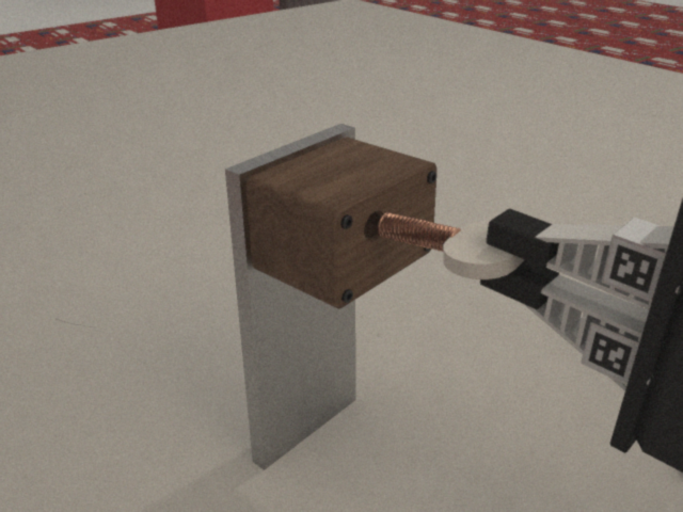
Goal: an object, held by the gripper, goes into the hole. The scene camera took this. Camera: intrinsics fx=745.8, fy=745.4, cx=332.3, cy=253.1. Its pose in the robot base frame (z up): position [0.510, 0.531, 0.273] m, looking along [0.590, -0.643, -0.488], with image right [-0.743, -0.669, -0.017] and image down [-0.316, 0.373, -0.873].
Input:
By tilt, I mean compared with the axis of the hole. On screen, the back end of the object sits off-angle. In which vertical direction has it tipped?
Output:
Up
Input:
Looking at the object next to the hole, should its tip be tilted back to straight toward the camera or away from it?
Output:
Its tip should be tilted back away from the camera.
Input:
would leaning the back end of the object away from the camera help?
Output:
no
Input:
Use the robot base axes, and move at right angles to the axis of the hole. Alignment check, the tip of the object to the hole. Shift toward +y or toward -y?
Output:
+y
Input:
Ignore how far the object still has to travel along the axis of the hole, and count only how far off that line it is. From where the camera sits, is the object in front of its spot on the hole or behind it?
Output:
behind
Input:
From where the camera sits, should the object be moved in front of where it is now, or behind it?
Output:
in front
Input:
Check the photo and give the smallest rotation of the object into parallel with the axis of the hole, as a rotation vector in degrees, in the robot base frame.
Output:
[0, -4, -6]
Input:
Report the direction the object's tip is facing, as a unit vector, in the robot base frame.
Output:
[0.99, 0.10, -0.07]
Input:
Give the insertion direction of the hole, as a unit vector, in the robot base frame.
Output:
[1.00, 0.00, 0.00]
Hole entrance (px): (374, 226)
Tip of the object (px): (384, 224)
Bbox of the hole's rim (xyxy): [365, 213, 383, 239]
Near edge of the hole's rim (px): (367, 223)
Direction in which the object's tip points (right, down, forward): [-0.80, -0.21, 0.55]
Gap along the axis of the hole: 3.0 mm
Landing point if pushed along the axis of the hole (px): (378, 222)
